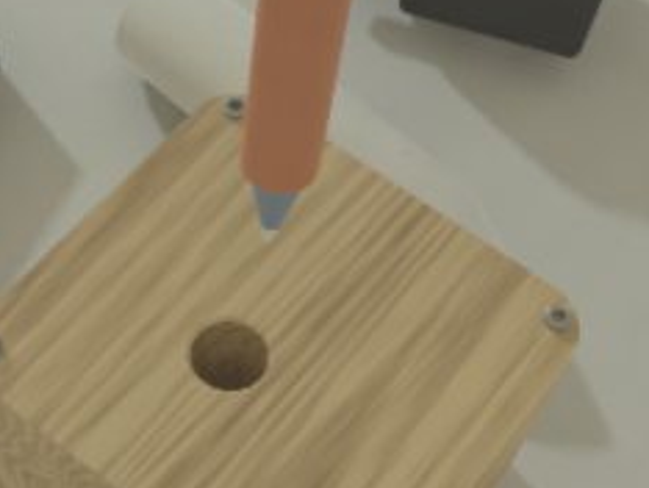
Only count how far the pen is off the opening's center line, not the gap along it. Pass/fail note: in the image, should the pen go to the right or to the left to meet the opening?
To the left

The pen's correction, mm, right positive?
-3.5 mm

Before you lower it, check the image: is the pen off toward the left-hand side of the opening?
No

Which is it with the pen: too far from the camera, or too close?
Too far from the camera, 4.4 mm.

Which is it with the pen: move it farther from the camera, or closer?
Move it closer to the camera, 4.4 mm.

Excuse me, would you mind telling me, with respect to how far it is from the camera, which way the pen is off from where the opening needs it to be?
Too far from the camera
